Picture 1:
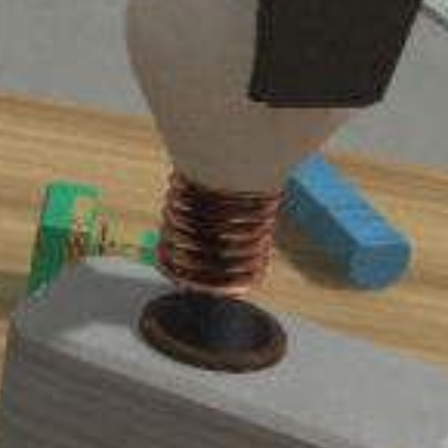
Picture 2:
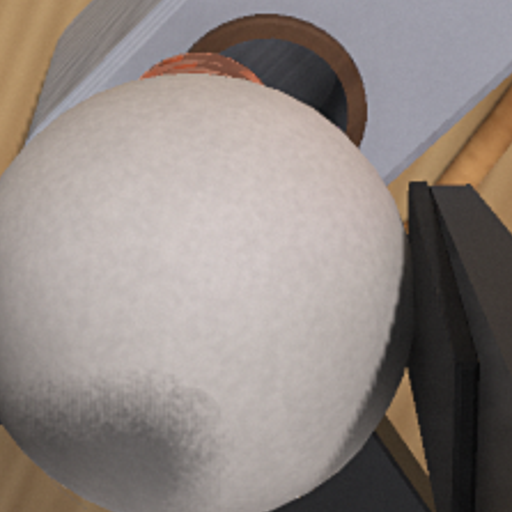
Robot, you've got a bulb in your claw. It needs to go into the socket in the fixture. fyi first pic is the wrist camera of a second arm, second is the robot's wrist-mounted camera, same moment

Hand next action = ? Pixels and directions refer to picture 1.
Move the bulb 2.3 mm to the right and 6.8 mm toward the viewer. Then slide it straight in.
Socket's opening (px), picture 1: (214, 324)
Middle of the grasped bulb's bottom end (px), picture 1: (208, 272)
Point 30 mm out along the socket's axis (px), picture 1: (251, 135)
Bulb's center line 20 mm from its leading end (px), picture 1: (232, 148)
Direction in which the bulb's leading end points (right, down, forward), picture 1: [-0.17, 0.91, 0.38]
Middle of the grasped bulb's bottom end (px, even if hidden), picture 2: (199, 124)
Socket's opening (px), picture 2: (266, 116)
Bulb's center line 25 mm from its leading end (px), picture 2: (194, 227)
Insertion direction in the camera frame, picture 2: [0.00, -0.42, 0.91]
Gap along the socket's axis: 4.8 mm
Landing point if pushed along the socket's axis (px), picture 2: (200, 108)
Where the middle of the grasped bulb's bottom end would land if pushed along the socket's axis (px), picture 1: (202, 301)

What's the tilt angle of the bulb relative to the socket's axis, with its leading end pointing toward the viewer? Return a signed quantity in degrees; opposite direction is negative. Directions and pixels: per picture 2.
0
